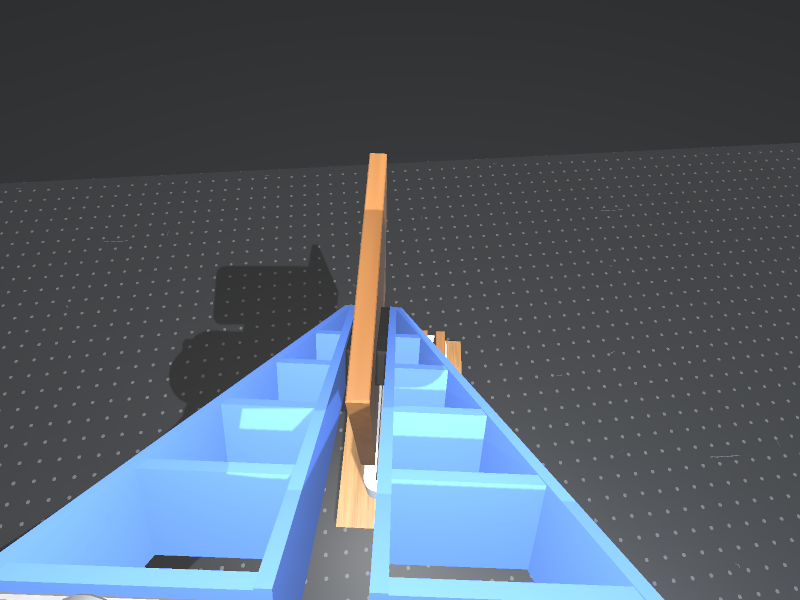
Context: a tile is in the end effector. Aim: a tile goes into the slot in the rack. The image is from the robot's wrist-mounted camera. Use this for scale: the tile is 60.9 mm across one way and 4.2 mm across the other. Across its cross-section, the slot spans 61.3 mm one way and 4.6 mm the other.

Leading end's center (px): (374, 368)
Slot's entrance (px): (384, 415)
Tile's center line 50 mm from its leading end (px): (371, 290)
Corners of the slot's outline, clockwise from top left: (383, 358), (392, 359), (385, 480), (375, 479)
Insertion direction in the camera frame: [-0.04, 0.50, 0.87]
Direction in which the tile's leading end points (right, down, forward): [-0.04, 0.50, 0.87]
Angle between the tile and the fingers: 51 degrees
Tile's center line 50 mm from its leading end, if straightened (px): (371, 290)
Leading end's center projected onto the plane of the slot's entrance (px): (377, 428)

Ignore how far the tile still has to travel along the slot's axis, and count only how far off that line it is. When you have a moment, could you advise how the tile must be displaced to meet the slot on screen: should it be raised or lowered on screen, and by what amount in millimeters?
Raised, 7 mm

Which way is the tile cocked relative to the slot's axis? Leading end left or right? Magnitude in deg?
0 degrees

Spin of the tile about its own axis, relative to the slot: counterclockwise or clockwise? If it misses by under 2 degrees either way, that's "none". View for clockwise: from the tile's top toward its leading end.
none

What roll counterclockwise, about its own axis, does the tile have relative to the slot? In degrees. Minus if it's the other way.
1
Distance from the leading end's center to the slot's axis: 8 mm
